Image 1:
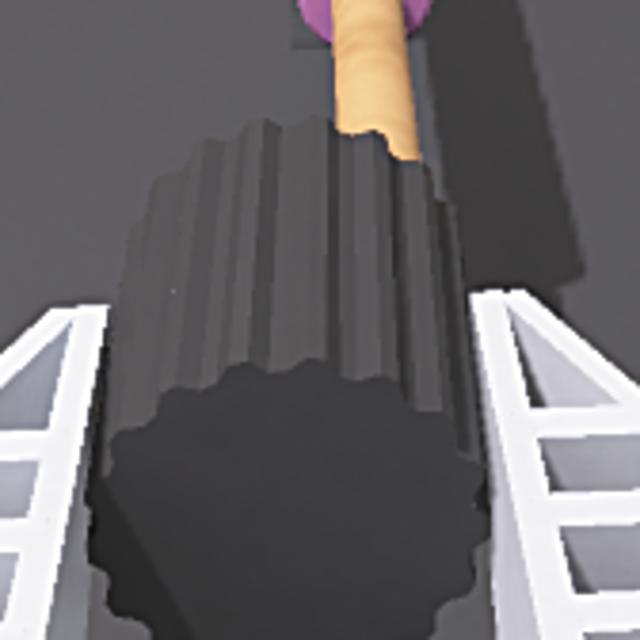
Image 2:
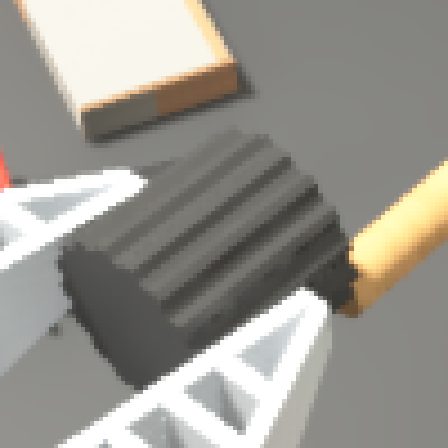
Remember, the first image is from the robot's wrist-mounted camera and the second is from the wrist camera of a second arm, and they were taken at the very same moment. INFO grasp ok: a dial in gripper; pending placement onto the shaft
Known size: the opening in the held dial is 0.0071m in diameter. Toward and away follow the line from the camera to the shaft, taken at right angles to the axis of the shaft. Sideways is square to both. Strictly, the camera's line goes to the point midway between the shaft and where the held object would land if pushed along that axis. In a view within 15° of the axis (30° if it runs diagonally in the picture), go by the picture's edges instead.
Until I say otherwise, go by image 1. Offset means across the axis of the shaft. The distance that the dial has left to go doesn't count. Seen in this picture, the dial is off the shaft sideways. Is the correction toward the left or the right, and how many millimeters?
Toward the right, 7 mm

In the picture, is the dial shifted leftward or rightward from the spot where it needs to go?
It's shifted leftward.

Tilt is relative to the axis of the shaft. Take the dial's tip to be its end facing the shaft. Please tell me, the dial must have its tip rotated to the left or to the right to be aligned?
To the left.

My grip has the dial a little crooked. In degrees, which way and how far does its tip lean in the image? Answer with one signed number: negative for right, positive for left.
-1.7°

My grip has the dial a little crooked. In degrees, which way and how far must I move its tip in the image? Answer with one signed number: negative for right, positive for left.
1.7°

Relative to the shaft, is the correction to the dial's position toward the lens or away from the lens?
Away from the lens

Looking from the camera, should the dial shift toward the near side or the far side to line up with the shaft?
Far side

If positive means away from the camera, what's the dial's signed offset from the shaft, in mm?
-8 mm
